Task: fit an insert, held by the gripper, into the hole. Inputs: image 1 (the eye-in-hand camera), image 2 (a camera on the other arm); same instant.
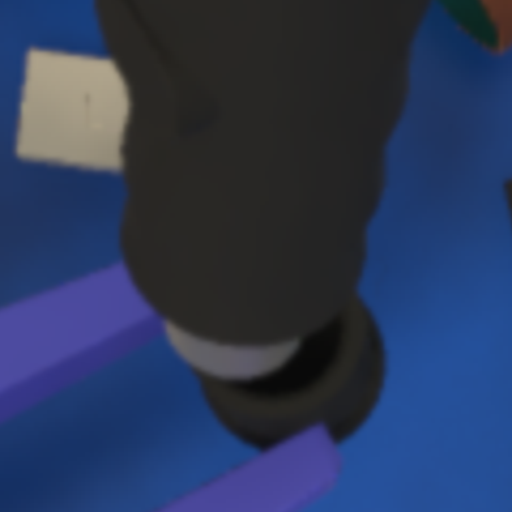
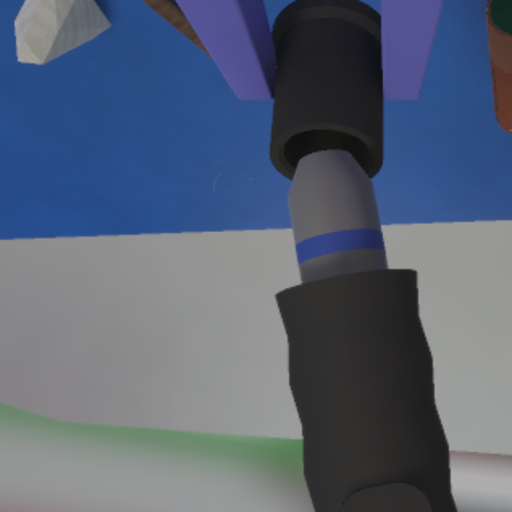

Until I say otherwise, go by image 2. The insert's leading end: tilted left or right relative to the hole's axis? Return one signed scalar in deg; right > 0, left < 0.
-12
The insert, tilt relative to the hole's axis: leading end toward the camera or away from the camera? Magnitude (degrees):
Toward, 16 deg
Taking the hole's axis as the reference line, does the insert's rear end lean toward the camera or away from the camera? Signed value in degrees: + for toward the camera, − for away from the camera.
-16
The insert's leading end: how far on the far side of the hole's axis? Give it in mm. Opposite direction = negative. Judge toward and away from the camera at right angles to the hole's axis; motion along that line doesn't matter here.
-4.7
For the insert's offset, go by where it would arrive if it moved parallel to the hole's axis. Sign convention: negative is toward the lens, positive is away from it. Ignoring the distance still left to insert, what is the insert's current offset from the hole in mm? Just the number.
-4.7
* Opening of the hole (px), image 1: (273, 326)
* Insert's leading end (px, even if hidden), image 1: (231, 339)
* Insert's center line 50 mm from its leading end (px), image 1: (266, 71)
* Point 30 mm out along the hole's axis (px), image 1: (243, 270)
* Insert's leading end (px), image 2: (325, 159)
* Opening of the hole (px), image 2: (326, 158)
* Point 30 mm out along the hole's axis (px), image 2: (319, 313)
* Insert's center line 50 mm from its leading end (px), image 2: (375, 451)
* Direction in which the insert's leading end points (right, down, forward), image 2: [-0.18, -0.98, 0.10]
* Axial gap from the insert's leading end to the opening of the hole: 3.4 mm
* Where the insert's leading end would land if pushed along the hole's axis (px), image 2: (325, 143)
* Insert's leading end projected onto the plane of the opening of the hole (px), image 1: (235, 345)
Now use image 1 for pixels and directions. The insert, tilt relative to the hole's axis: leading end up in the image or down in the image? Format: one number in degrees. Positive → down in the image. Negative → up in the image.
17
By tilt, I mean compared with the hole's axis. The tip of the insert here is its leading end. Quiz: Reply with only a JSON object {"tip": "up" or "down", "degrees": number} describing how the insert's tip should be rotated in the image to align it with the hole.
{"tip": "up", "degrees": 17}
